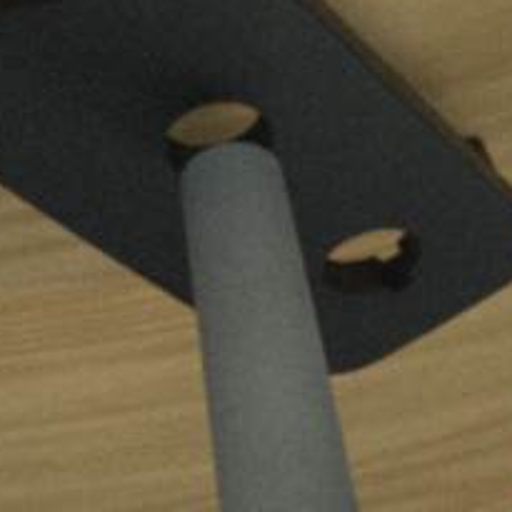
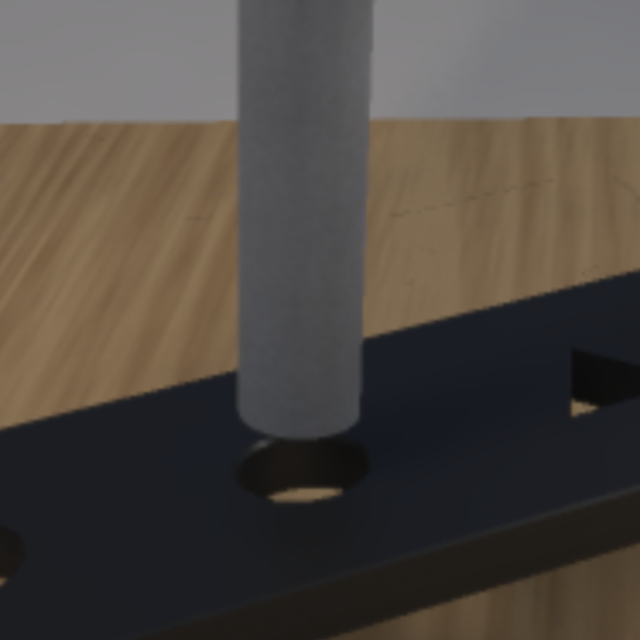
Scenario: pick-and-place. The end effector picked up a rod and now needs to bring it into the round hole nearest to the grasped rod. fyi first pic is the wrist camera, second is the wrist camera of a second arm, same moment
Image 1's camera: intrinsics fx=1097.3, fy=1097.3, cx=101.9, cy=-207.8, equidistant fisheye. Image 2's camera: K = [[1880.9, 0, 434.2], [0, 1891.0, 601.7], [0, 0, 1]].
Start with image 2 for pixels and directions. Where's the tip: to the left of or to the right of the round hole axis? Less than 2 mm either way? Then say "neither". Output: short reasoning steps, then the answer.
Tip at [299, 410], round hole at [302, 465]
Gap along the axis ≈ 6.7 mm
Pushed straight in, it lands at [304, 468]
Its miss has a component of 1.8 px to the right
Scale that way ≈ 9.71 px/mm
Offset = 1.8 / 9.71 = 0.2 mm
Answer: neither

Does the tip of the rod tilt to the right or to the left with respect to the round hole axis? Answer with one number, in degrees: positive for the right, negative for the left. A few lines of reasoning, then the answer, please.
Tip at [299, 410]
30 mm back along its center line: [303, 118]
If it were straight, that would be at [272, 120]
The difference has a component of 31.4 px to the right
At about 10.85 px/mm, that's 31.4 / 10.85 = 2.9 mm
Its rear end leans asin(2.9 / 30) = 6° that way, so its tip points to the left
Answer: -6

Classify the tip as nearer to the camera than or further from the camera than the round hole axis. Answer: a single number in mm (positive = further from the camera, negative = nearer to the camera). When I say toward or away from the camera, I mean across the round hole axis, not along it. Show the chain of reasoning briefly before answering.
Image 2: tip at [299, 410], round hole at [302, 465]
Image 1: tip at [231, 180], round hole at [217, 144]
Let g be the gap along the axis, d the offset away from image 2's camera, and s the offset to the right in image 2
s ≈ 0.2 mm
In image 2 it looks 5.5 mm out along the axis: 0.87 g + 0.49 d = 5.5
In image 1 it looks 0.7 mm across the axis (right is positive): -0.99 d - 0.17 s = 0.7
Solving: g = 6.7 mm, d = -0.7 mm
Answer: -0.7
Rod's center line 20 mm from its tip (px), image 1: [252, 303]
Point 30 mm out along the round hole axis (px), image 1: [259, 339]
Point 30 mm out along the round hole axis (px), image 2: [276, 187]
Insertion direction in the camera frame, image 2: [0.04, 0.83, 0.56]
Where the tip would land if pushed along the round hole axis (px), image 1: [222, 142]
